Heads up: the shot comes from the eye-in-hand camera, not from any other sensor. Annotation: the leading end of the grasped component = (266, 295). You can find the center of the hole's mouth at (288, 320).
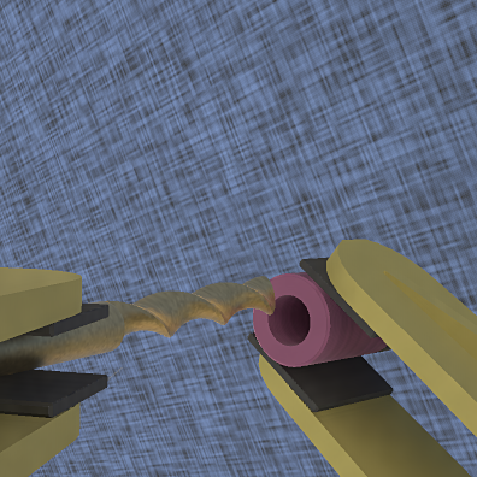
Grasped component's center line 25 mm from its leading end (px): (184, 311)
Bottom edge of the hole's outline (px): (292, 345)
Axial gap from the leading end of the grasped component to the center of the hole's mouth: 8.1 mm
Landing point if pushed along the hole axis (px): (297, 292)
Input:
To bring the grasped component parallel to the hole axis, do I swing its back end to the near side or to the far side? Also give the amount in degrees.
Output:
11° to the far side
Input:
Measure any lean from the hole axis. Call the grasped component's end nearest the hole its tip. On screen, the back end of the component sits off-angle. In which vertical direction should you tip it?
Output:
Up
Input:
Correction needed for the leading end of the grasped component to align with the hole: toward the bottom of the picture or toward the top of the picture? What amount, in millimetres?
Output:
4.2 mm down
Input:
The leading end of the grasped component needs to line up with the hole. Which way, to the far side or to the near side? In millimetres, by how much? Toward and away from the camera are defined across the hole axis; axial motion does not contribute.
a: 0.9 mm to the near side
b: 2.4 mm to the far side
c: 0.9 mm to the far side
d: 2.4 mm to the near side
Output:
b
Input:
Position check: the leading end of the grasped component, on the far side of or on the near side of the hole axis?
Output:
Near side
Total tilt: 11°
